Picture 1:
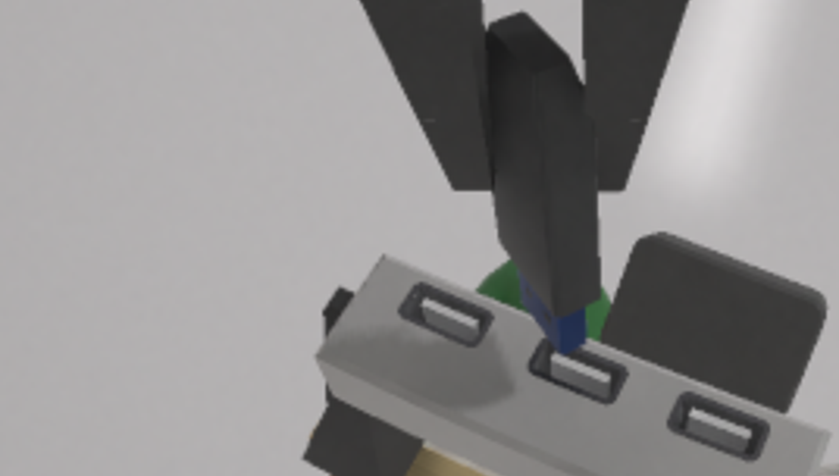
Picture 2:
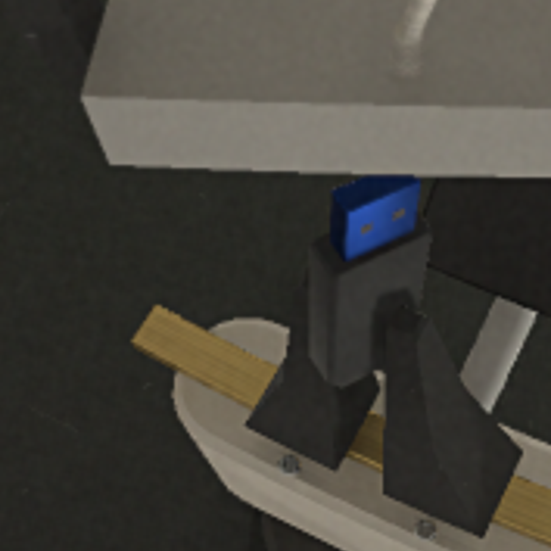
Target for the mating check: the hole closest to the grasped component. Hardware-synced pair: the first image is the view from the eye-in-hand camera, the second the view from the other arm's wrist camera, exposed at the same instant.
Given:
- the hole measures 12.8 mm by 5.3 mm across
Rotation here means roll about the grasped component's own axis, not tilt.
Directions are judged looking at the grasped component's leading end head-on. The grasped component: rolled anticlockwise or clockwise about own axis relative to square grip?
clockwise
